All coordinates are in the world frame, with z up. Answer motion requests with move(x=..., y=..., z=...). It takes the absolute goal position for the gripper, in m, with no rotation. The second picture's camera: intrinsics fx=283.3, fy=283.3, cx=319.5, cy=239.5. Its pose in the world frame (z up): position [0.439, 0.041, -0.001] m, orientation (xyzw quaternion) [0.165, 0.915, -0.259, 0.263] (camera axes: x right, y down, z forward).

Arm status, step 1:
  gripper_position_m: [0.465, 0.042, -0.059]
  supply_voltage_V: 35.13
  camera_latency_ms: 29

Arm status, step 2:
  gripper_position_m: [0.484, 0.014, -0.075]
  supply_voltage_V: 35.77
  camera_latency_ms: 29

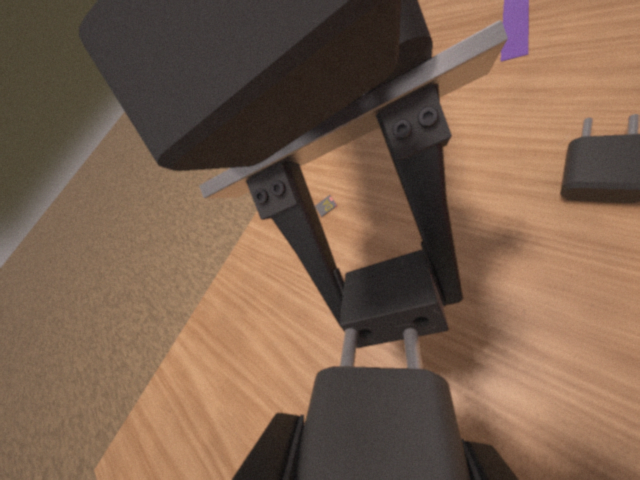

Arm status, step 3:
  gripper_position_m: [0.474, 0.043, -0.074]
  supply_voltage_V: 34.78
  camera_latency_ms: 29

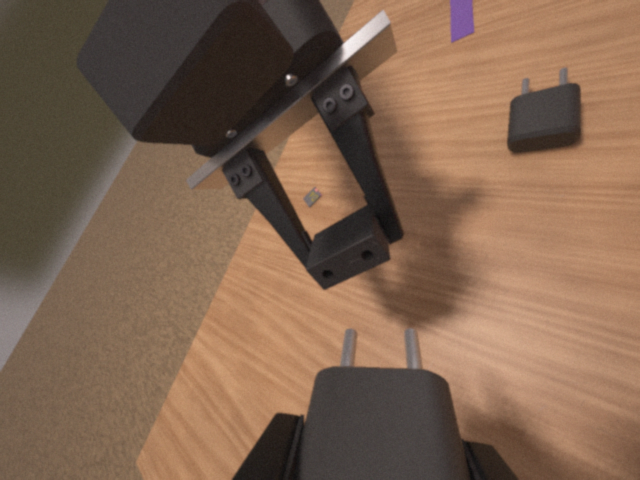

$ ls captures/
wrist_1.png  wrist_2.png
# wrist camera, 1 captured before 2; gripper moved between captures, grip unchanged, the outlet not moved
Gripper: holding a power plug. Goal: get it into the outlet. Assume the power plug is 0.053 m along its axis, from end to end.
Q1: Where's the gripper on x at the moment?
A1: 0.474 m
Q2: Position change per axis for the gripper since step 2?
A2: [-0.010, 0.029, 0.001]
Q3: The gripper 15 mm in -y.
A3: move(x=0.474, y=0.028, z=-0.074)
